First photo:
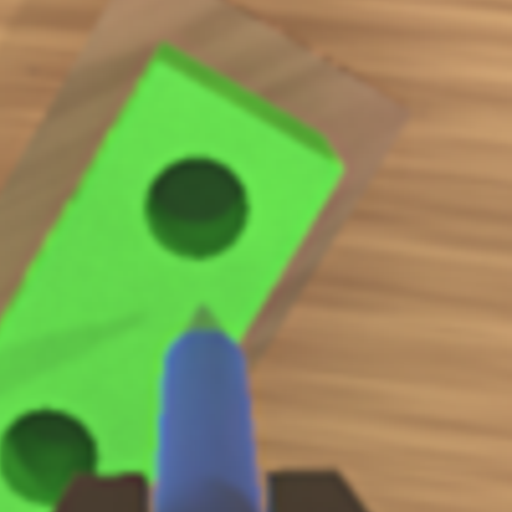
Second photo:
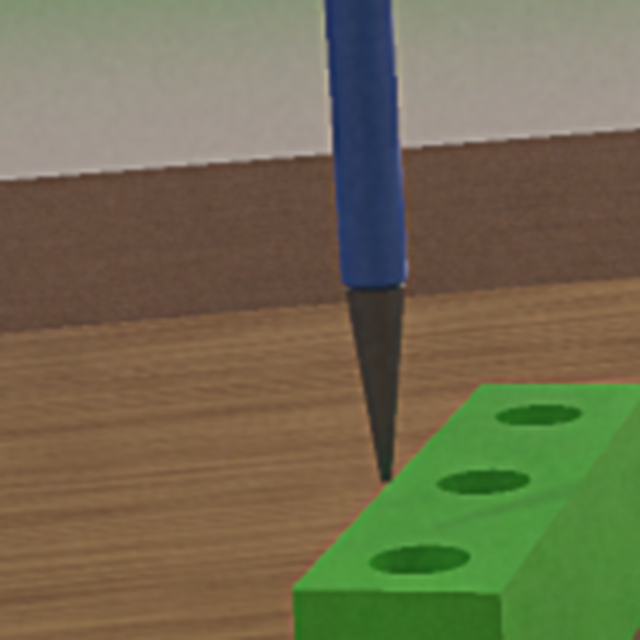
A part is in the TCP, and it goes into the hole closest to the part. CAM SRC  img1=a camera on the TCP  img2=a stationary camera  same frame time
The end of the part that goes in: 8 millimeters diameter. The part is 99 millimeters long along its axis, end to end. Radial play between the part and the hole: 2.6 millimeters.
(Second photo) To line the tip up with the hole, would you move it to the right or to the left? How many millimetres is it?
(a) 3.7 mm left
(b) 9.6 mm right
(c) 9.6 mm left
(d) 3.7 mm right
d
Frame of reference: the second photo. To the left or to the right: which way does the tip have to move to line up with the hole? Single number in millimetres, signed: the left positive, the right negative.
-3.7
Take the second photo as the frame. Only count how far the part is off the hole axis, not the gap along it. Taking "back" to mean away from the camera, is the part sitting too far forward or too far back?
too far back
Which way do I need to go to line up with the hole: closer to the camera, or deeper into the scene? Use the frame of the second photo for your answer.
Closer to the camera.
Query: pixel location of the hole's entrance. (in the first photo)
[196, 208]
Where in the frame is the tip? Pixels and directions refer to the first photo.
[203, 309]
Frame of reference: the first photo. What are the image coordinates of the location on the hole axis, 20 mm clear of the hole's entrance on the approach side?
[197, 239]
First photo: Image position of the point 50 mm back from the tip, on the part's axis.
[206, 435]
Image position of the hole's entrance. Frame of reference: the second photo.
[419, 559]
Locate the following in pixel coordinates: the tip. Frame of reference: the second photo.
[386, 481]
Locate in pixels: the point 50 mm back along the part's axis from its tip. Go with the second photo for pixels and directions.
[364, 103]
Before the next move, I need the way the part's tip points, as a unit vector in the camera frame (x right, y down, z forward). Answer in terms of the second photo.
[0.05, 0.98, 0.21]
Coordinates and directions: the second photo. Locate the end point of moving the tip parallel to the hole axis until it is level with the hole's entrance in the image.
[389, 539]
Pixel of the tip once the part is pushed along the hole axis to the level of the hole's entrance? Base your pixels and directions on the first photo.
[202, 295]
